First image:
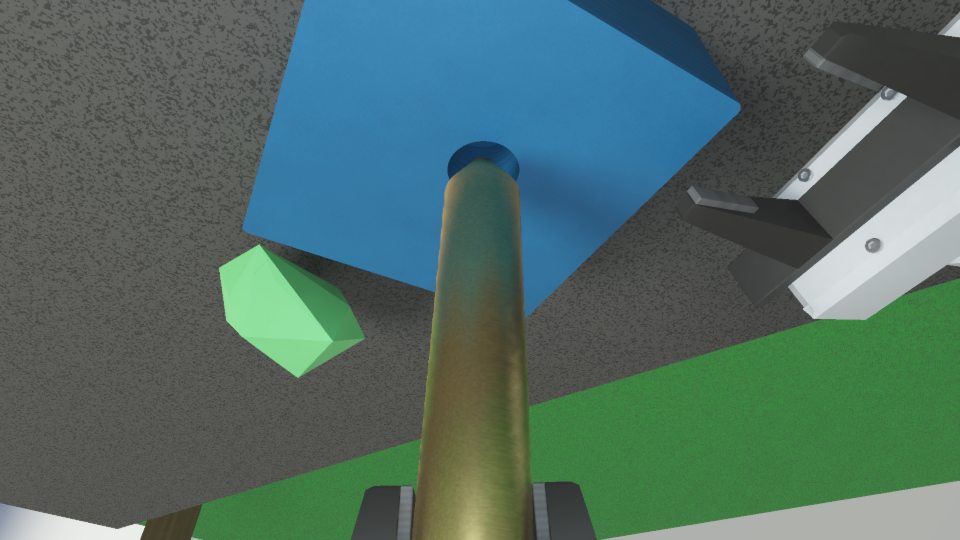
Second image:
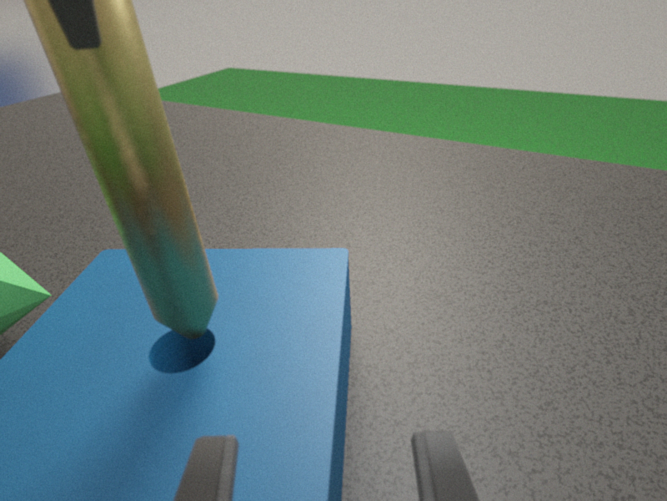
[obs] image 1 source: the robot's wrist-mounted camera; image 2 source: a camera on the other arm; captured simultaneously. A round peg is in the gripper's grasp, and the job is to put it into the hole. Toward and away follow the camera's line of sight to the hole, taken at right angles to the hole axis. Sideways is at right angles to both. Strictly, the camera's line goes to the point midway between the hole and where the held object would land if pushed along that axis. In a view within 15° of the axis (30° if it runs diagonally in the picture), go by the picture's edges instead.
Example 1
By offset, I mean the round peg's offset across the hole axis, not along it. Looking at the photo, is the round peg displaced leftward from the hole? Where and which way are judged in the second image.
No
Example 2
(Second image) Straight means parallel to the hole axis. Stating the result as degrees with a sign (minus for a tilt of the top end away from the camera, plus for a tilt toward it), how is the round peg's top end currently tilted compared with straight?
-2°
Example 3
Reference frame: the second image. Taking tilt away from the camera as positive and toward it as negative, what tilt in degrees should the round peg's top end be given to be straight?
-2°
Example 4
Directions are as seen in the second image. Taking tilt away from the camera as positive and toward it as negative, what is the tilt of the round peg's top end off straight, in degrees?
+2°
